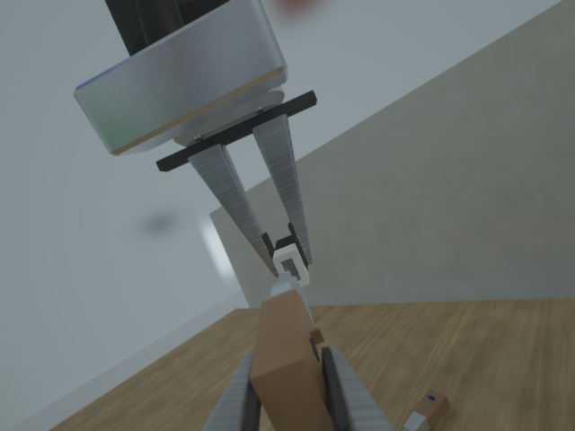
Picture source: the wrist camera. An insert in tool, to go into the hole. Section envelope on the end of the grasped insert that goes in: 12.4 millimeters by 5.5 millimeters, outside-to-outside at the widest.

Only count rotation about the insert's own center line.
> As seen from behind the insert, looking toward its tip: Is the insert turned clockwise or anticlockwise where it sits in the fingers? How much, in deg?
20° anticlockwise
